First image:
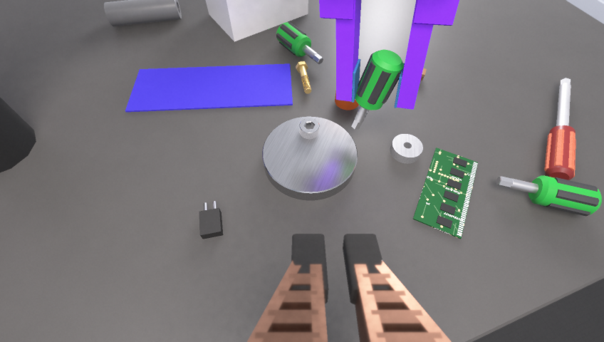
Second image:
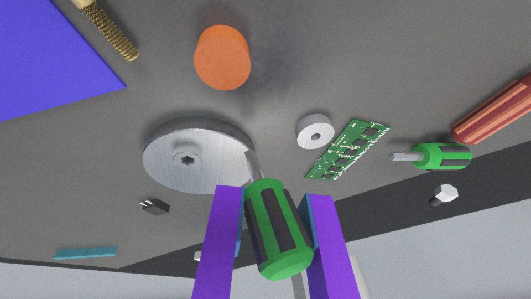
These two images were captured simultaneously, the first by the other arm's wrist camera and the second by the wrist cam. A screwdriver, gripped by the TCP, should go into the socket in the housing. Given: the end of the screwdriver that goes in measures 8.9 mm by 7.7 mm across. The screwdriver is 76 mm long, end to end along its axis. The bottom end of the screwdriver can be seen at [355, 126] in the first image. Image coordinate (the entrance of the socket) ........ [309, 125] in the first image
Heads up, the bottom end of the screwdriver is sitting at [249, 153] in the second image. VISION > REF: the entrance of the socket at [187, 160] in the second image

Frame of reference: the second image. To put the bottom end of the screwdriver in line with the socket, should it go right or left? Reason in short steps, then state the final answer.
Tip at [249, 153], socket at [187, 160]
Gap along the axis ≈ 1.0 mm
Pushed straight in, it lands at [249, 152]
Its miss has a component of 60.6 px right
Scale that way ≈ 1.45 px/mm
Offset = 60.6 / 1.45 = 41.8 mm
=> Left
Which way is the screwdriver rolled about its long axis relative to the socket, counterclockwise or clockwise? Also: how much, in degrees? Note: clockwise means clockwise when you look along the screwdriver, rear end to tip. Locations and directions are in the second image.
Hard to tell from this view: probably between 9 degrees clockwise and 22 degrees counterclockwise. A closer look or another angle would help.
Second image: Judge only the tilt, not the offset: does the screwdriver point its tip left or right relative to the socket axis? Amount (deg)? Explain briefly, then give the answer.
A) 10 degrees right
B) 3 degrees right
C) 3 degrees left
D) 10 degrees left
Tip at [249, 153]
50 mm back along its center line: [271, 217]
If it were straight, that would be at [254, 224]
The difference has a component of 15.5 px right
At about 1.81 px/mm, that's 15.5 / 1.81 = 8.6 mm
Its rear end leans asin(8.6 / 50) = 10° that way, so its tip points left
=> D
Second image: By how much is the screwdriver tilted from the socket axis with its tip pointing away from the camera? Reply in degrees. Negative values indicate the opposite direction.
7
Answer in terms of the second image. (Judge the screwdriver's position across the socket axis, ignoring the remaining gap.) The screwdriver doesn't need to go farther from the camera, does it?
Yes, it does.
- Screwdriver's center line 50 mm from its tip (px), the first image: [376, 84]
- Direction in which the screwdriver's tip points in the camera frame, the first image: [-0.21, 0.58, 0.78]
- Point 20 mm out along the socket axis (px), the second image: [183, 185]
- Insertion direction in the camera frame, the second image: [-0.11, -0.76, 0.64]
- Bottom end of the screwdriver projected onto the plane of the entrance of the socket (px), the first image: [355, 127]
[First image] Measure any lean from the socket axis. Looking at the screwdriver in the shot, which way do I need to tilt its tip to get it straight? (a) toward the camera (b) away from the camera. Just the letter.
b
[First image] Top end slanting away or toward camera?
away
